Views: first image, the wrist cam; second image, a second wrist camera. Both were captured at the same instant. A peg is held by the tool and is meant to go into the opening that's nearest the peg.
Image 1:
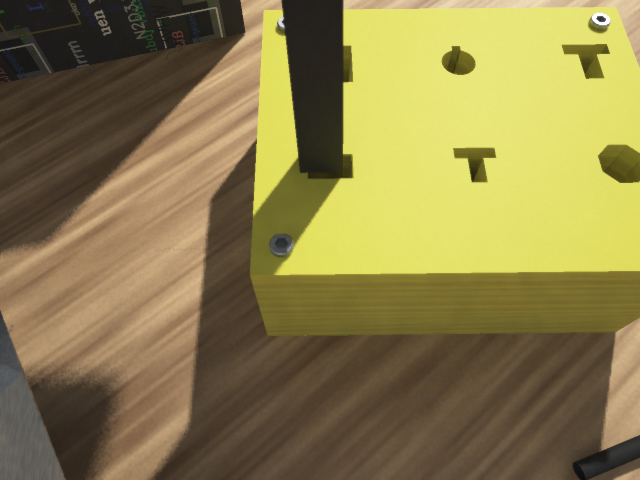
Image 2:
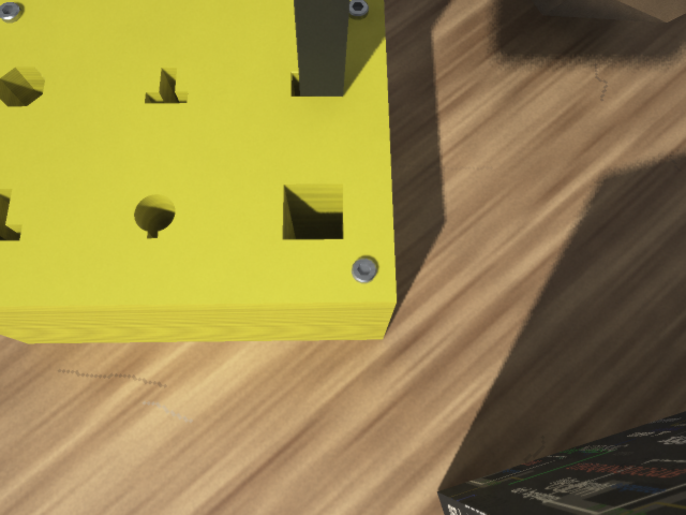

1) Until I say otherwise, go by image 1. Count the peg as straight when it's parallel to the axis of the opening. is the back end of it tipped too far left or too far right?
left
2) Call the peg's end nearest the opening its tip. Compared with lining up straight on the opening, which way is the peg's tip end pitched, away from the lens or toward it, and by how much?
Toward the lens, 5°
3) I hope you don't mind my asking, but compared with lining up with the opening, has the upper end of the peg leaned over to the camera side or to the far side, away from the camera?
Far side
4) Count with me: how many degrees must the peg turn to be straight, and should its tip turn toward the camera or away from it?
5 degrees, away from the camera.
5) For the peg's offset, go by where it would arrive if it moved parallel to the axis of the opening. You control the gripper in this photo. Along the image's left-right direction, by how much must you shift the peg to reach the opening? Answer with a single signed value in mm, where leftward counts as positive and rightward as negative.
-1.6 mm
